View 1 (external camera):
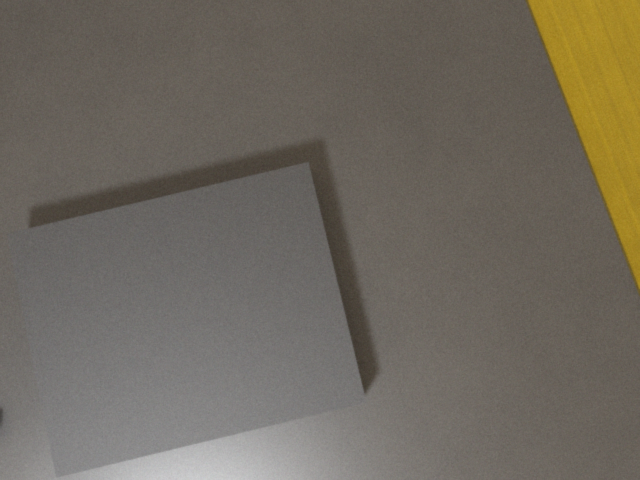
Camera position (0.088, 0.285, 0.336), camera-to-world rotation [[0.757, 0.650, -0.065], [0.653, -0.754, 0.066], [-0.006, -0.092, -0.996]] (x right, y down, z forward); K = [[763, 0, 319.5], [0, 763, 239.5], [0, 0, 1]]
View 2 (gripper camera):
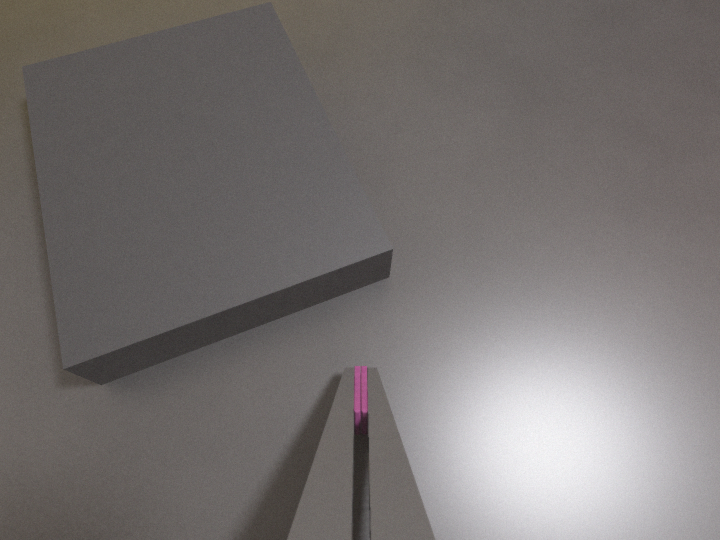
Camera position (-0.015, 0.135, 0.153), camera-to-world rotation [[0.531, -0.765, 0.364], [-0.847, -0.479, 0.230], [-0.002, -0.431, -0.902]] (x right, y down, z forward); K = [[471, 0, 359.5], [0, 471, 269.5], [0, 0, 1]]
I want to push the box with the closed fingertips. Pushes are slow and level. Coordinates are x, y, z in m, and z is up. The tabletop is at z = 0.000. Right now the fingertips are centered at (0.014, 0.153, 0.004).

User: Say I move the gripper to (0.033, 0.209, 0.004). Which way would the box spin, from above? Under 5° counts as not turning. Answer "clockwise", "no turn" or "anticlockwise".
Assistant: no turn
